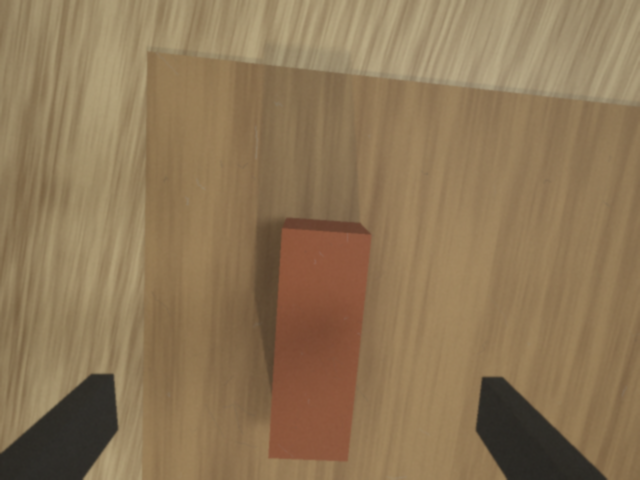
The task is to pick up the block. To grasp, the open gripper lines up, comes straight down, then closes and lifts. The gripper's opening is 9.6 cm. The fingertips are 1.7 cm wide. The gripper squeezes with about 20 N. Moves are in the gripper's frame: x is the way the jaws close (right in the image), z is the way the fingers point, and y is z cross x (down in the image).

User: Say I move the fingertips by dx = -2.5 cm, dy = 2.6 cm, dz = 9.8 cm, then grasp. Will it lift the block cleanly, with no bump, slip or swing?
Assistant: No.

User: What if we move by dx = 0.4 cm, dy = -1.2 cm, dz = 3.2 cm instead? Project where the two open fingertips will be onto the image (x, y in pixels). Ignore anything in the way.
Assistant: [171, 313] and [452, 317]

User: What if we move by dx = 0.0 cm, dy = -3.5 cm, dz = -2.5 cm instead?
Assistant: [32, 310] and [558, 318]
